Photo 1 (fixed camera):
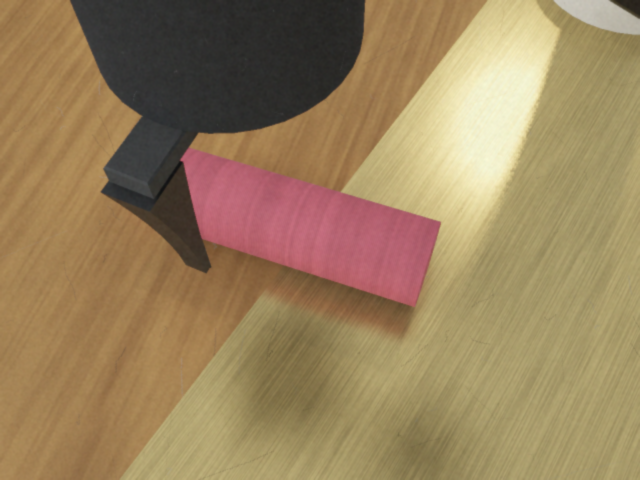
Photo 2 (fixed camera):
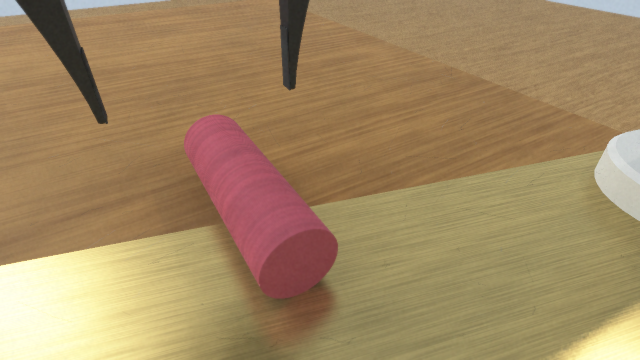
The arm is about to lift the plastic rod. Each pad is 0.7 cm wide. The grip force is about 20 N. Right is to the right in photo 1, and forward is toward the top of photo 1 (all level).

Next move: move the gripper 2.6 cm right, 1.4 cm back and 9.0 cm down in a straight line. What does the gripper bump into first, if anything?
The table
